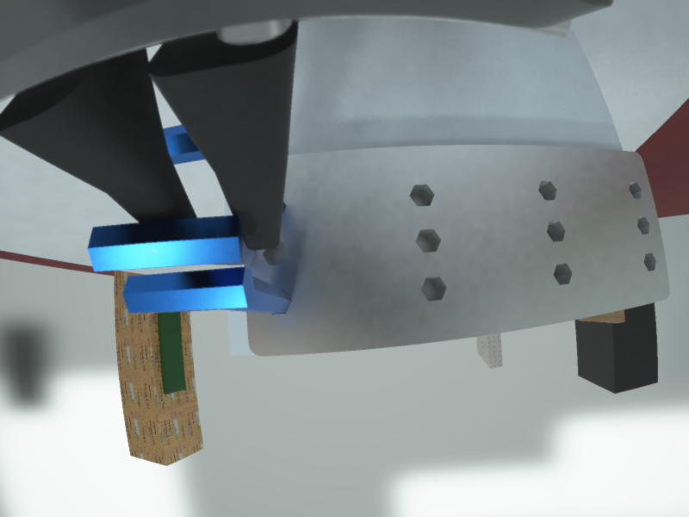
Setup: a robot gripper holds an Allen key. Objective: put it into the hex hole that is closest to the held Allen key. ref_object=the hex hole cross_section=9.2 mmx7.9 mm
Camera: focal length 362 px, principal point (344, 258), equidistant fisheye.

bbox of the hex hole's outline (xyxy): [263, 241, 288, 265]
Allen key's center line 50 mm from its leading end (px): (224, 245)
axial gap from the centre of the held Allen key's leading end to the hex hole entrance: 2.3 mm

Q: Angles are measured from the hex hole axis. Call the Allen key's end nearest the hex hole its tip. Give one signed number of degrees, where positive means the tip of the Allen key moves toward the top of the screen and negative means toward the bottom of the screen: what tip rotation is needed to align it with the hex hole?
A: -8.0

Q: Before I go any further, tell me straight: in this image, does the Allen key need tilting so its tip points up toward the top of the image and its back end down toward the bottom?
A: No

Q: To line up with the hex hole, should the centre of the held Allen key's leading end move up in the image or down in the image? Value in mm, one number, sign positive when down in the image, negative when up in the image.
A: -0.5
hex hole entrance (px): (275, 253)
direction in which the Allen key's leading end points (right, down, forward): [-0.20, 0.02, 0.98]

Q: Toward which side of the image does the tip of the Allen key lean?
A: Left

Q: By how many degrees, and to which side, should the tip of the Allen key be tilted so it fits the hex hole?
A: 12.2° to the right
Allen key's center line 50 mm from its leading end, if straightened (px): (176, 211)
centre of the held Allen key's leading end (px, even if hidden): (242, 253)
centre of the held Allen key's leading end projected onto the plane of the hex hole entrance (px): (244, 255)

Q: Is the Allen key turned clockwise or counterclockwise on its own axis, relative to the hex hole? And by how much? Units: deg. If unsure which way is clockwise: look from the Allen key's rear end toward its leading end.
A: 0.0°

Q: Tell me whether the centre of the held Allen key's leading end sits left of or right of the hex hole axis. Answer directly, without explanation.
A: left
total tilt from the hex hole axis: 14.6°
